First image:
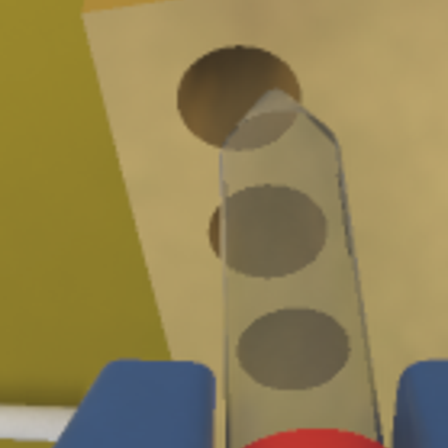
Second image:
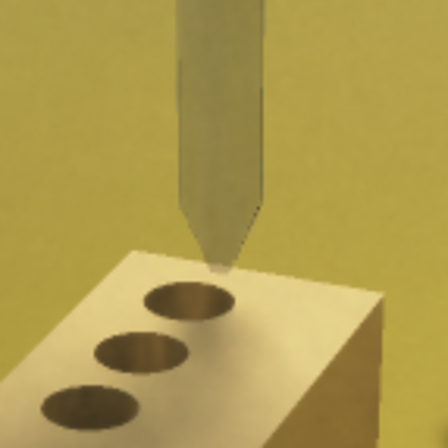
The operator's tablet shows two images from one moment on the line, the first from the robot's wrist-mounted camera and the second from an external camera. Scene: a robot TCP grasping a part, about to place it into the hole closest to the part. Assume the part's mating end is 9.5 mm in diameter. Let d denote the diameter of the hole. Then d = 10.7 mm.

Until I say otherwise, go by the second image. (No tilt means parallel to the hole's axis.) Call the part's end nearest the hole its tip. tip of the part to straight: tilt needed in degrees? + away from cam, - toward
-3°

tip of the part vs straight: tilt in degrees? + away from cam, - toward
+3°

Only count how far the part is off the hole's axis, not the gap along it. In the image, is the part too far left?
No

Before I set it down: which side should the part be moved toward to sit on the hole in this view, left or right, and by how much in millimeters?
Left, 3.6 millimeters

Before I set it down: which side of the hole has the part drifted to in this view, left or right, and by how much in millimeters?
Right, 3.6 millimeters
